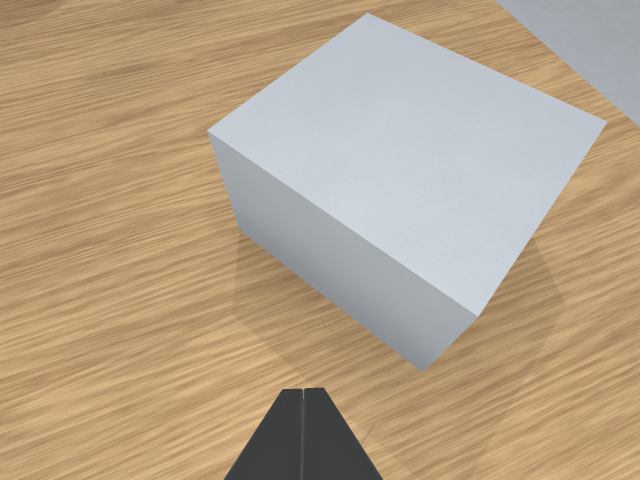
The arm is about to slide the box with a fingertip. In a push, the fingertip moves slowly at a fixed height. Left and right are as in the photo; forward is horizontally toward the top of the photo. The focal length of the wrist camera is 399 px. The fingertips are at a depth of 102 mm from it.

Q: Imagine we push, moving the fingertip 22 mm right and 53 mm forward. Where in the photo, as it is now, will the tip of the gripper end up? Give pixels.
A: (375, 223)

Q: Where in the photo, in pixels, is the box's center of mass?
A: (393, 184)

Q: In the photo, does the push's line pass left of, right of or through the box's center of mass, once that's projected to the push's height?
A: Through it

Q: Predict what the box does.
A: It slides along with almost no turn.

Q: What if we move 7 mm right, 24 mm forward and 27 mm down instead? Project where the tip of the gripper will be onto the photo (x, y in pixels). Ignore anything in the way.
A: (328, 338)

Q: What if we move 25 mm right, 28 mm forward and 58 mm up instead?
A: (448, 162)

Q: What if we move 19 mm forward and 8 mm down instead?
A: (305, 335)

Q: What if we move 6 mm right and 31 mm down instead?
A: (326, 414)

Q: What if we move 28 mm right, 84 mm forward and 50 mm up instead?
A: (412, 15)

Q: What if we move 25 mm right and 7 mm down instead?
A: (396, 402)

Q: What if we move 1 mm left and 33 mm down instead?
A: (305, 415)
